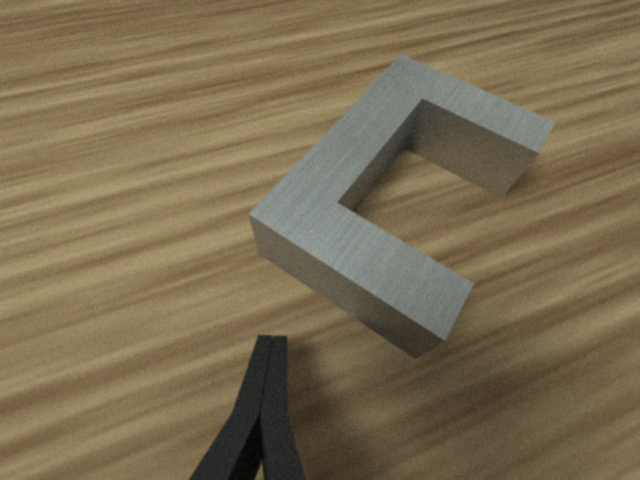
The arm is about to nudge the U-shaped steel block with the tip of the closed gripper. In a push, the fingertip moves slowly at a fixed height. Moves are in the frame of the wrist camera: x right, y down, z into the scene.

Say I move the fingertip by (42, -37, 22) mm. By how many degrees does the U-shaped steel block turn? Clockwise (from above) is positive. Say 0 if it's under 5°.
-12

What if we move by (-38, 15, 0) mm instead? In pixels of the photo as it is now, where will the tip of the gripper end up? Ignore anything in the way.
(147, 407)
